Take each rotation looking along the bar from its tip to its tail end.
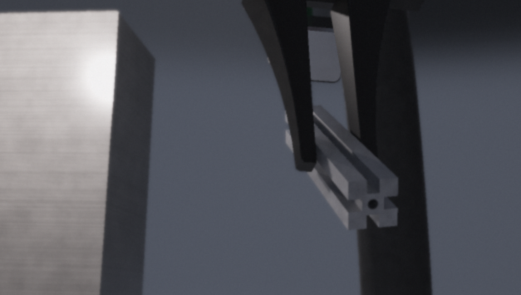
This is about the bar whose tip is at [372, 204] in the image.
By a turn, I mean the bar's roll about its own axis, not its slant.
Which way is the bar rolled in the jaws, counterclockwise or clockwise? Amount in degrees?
8.3° counterclockwise
